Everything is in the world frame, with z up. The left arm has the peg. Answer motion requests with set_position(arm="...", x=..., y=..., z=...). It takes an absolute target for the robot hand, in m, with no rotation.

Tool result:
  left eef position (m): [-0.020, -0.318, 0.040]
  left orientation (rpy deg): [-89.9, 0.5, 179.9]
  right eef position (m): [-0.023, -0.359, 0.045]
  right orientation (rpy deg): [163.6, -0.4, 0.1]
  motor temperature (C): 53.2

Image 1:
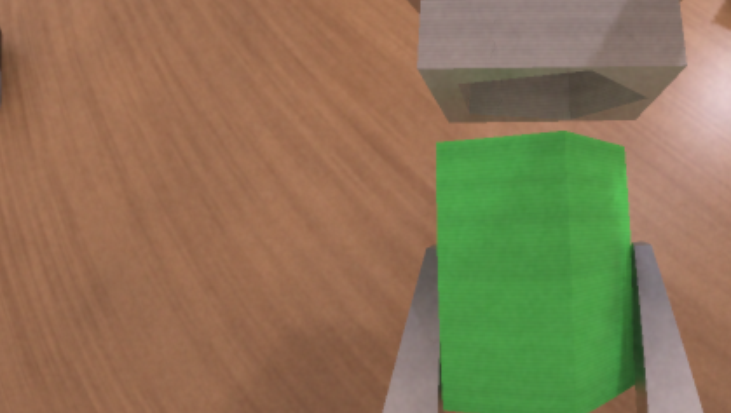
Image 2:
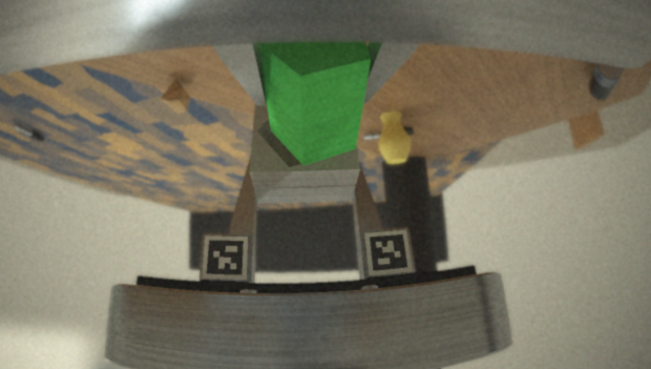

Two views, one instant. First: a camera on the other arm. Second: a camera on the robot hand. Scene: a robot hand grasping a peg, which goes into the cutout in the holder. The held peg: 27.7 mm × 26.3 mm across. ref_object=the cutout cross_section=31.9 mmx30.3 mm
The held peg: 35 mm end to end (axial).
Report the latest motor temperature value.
53.2 C

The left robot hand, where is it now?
[-0.020, -0.318, 0.040]
